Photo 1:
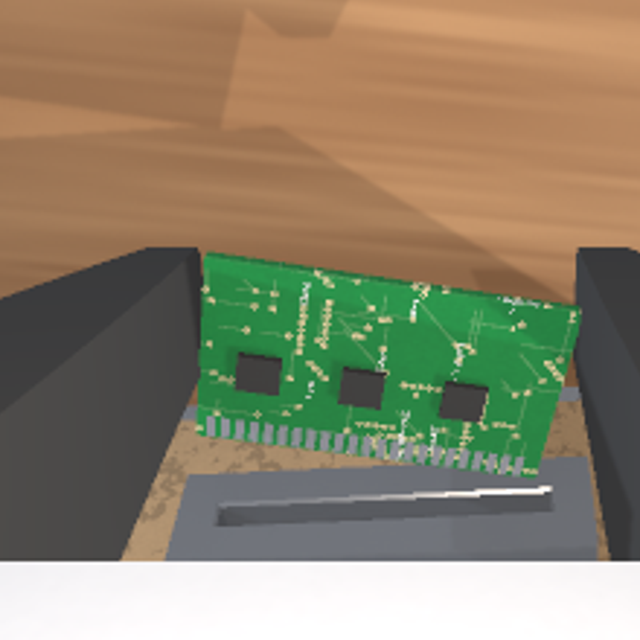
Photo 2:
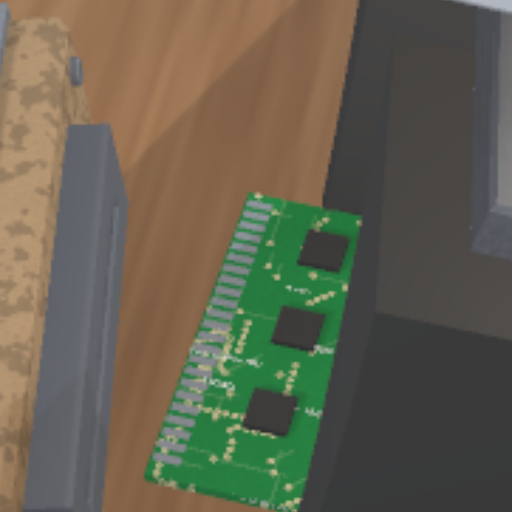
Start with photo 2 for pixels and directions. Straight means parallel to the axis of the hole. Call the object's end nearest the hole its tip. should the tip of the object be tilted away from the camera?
no
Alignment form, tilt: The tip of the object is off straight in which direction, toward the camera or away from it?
The tip is off straight by 4.2° away from the camera.
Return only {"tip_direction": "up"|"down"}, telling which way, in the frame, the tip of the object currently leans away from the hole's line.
{"tip_direction": "up"}
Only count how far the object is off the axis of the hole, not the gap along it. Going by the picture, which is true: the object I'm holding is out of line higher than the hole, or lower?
higher
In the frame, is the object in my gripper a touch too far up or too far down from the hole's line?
up
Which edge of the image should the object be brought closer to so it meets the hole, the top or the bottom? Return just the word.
bottom
